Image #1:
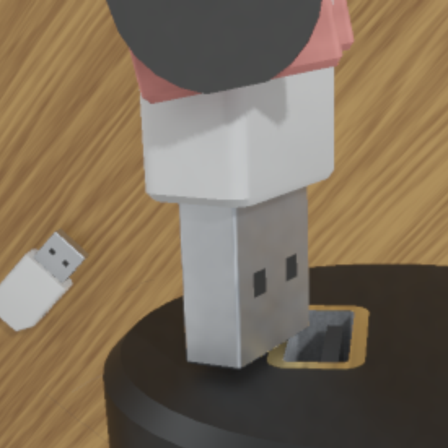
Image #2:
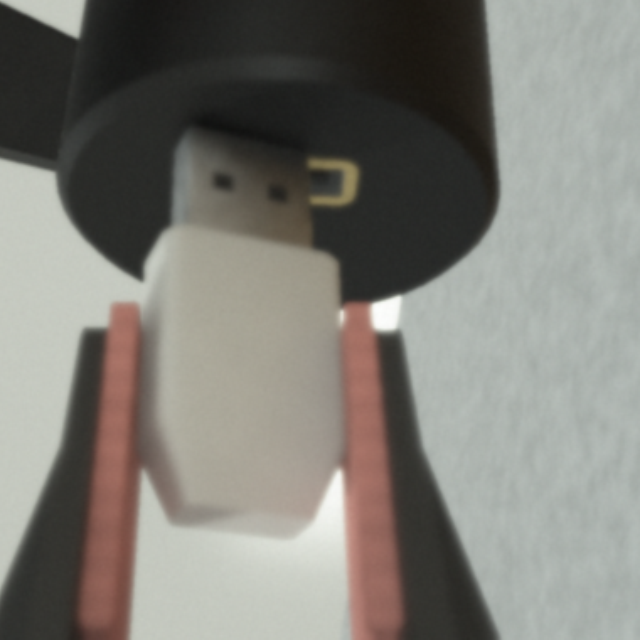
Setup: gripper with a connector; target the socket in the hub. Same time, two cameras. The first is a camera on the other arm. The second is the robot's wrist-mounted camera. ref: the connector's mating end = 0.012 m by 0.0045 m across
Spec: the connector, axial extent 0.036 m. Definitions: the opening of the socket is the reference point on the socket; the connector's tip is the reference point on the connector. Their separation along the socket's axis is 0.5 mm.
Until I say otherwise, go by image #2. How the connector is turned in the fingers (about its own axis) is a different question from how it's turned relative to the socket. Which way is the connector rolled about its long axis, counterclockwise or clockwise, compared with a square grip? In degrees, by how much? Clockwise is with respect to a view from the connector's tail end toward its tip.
Clockwise, 20.3 degrees
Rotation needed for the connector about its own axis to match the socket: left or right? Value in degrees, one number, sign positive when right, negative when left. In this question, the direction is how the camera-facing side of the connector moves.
-20.3
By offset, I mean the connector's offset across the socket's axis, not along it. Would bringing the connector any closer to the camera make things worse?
Yes
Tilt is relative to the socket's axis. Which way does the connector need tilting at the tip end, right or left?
Right
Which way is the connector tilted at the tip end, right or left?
Left
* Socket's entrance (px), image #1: (320, 335)
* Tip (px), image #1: (251, 345)
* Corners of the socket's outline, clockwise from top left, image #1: (296, 310), (354, 310), (348, 363), (282, 362)
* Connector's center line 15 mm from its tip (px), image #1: (244, 145)
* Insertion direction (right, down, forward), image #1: [-0.01, 0.92, 0.39]
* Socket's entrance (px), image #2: (280, 180)
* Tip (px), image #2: (242, 151)
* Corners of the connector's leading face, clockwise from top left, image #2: (189, 124), (309, 151), (291, 177), (174, 151)
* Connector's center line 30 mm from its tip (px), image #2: (241, 449)
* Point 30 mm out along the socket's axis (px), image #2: (267, 469)
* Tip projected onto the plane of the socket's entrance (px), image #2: (242, 147)
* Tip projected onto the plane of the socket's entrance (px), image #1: (251, 350)
